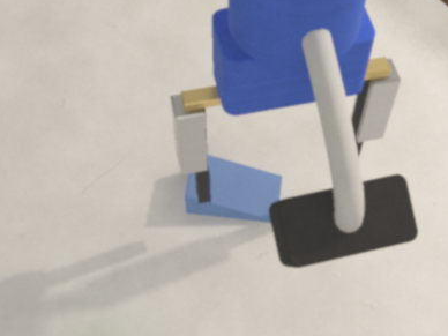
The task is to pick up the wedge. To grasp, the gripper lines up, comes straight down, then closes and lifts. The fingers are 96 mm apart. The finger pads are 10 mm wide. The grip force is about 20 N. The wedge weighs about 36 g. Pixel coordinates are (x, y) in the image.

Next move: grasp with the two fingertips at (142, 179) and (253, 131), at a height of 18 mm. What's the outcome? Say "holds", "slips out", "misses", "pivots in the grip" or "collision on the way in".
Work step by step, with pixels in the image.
Way in: clear.
The fingers overlap it by 6 mm from their tips.
They meet a corner or a slope.
That's too steep for friction to hold.
Answer: slips out
